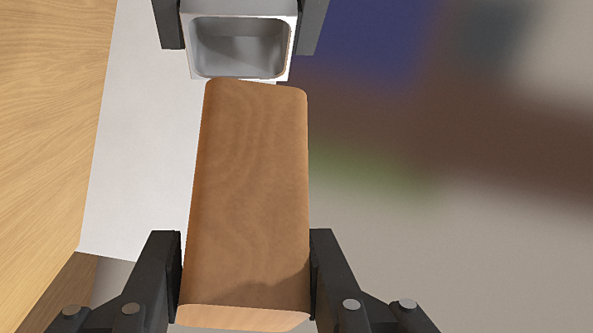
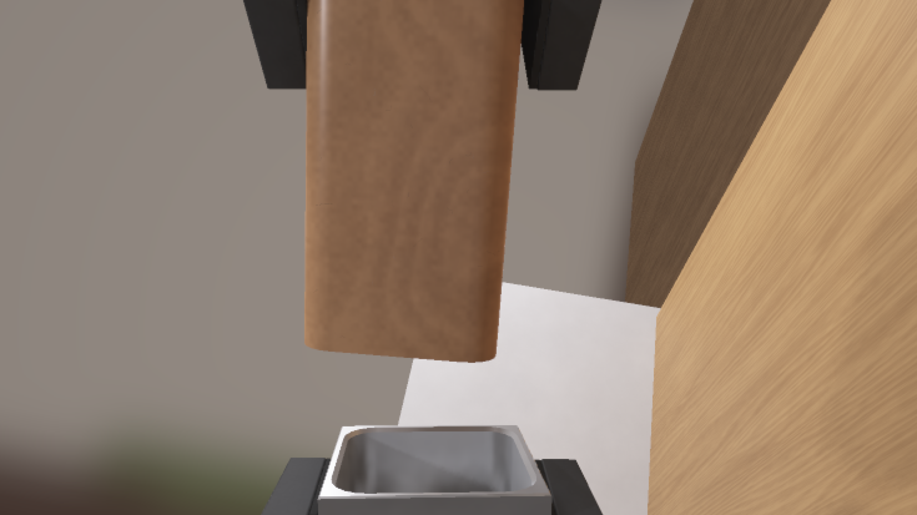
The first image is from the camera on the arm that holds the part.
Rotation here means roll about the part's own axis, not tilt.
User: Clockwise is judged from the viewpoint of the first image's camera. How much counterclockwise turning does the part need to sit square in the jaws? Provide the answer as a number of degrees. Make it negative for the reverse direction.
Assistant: +8

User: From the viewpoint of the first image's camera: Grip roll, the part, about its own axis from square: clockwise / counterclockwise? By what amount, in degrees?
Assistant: clockwise, 8°

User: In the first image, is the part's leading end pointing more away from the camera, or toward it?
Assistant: away

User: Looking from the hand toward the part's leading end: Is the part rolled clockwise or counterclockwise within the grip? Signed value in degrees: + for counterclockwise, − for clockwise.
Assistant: -8
